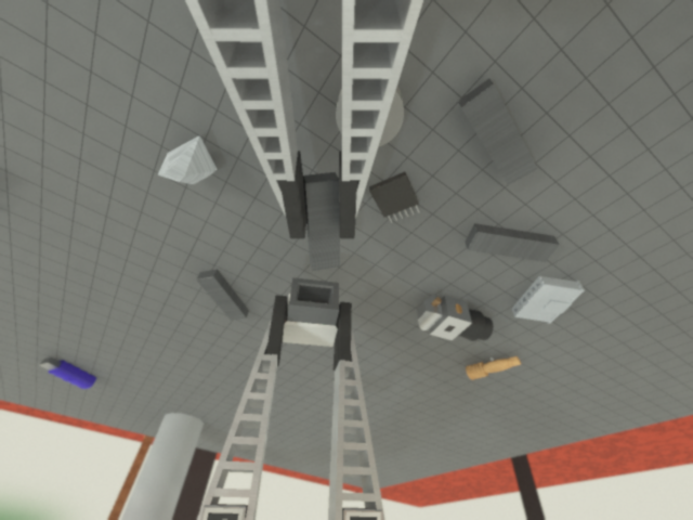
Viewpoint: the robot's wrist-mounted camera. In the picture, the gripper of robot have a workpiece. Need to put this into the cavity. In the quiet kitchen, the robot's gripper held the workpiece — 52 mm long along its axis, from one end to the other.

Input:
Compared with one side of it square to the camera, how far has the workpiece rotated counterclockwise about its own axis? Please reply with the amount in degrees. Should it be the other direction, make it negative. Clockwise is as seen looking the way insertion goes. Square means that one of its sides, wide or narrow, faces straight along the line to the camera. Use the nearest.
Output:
10

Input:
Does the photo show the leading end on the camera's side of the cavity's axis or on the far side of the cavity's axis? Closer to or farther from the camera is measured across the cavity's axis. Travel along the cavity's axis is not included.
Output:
Far side

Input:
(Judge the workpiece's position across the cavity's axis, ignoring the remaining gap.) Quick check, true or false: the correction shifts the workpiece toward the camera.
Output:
True

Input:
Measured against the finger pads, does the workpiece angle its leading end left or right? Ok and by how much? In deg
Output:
0 degrees

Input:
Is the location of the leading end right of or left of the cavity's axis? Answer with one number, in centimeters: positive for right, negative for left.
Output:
0.26

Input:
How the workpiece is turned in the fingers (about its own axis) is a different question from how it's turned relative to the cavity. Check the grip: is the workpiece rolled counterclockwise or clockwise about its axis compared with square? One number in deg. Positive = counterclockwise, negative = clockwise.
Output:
14

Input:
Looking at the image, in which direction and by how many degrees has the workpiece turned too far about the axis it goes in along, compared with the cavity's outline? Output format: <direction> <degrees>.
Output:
counterclockwise 14

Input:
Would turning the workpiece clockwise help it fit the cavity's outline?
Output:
Yes.
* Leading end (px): (324, 264)
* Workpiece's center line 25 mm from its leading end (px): (323, 227)
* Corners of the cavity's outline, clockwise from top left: (299, 283), (331, 287), (331, 302), (297, 299)
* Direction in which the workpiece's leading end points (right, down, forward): [-0.01, 0.75, 0.66]
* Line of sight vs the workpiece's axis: 49 degrees
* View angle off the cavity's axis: 42 degrees
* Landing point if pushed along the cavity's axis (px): (320, 290)
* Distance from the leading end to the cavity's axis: 0.37 cm
